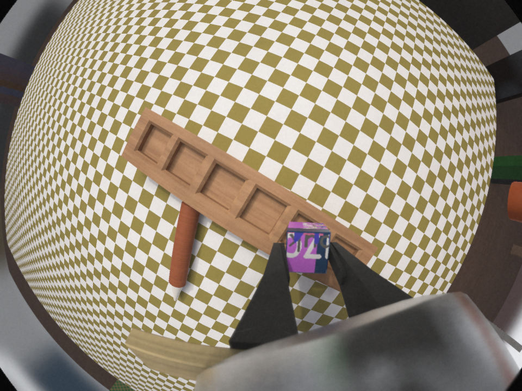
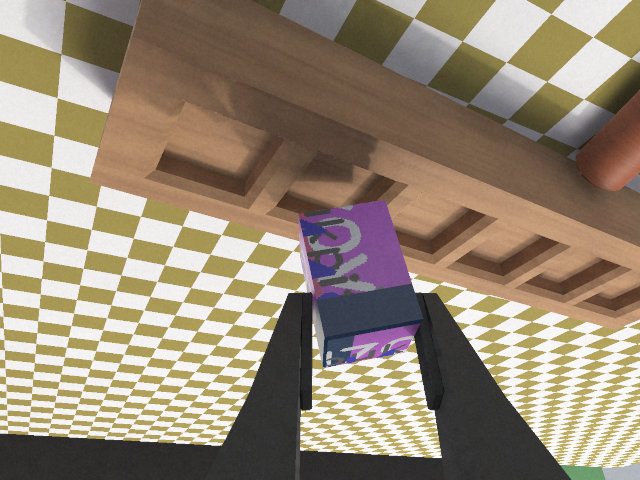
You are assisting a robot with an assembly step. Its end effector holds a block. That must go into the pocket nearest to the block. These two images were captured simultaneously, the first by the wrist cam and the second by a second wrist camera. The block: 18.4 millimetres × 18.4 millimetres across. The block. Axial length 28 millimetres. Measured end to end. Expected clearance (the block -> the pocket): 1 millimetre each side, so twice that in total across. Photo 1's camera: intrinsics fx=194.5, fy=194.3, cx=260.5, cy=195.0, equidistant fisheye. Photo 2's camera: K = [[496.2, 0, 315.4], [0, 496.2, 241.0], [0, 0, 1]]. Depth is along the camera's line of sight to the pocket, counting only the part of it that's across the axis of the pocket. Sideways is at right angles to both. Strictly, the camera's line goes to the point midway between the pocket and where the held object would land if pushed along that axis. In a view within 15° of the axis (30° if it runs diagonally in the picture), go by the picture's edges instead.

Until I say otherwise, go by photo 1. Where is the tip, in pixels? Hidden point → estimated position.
[305, 238]
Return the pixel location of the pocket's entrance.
[303, 236]
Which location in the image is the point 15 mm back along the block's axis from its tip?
[306, 245]
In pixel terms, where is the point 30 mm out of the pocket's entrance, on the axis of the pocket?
[314, 256]
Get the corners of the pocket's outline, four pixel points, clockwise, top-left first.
[299, 213], [326, 230], [308, 258], [280, 242]
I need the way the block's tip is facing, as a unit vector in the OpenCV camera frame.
[0.19, -0.01, 0.98]
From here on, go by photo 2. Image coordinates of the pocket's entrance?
[335, 200]
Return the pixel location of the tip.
[339, 228]
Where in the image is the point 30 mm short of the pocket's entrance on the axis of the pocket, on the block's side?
[345, 319]
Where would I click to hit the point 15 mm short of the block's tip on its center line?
[354, 288]
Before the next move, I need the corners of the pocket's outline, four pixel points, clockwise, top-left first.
[319, 157], [397, 187], [348, 234], [275, 212]
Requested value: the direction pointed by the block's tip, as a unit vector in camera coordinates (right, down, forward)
[-0.19, -0.85, 0.49]
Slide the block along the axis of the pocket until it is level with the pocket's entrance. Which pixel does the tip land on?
[337, 203]
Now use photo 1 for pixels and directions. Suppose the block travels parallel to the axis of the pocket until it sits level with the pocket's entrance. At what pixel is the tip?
[303, 234]
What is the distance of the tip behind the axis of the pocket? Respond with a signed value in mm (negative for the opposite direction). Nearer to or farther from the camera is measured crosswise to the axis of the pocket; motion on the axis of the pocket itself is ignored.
-1.2
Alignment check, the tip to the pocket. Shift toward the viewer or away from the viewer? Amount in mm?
away, 1.2 mm
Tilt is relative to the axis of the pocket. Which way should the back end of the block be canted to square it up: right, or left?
It should be canted right.
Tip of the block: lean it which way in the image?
Left
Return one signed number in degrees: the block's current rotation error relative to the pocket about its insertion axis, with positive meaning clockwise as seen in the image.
-30
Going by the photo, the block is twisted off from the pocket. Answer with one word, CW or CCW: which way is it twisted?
CCW
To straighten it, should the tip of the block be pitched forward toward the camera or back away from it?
The tip should be pitched forward toward the camera.
